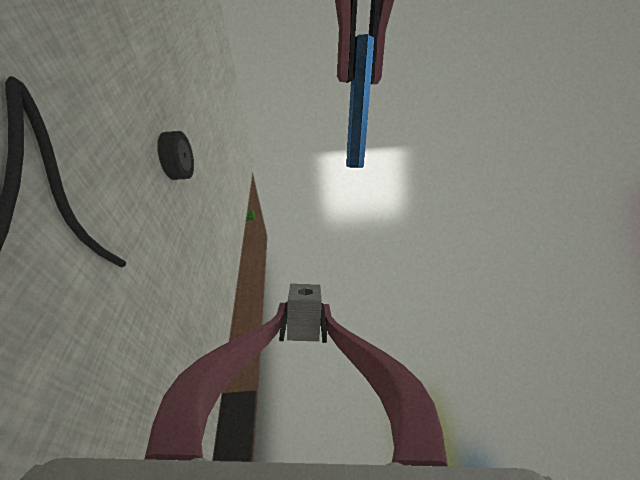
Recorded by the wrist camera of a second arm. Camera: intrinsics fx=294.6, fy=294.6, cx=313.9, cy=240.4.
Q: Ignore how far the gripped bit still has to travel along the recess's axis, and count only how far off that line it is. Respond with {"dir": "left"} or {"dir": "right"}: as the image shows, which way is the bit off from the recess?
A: {"dir": "right"}

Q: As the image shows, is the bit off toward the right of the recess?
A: Yes

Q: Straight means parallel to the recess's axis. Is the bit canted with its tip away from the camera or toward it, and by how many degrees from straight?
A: Tip away from the camera, 2°

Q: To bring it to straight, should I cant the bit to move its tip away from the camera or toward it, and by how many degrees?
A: Tip toward the camera, 2°

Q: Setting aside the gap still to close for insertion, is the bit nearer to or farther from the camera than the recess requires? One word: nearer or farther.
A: nearer

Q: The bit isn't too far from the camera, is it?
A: No, it isn't.
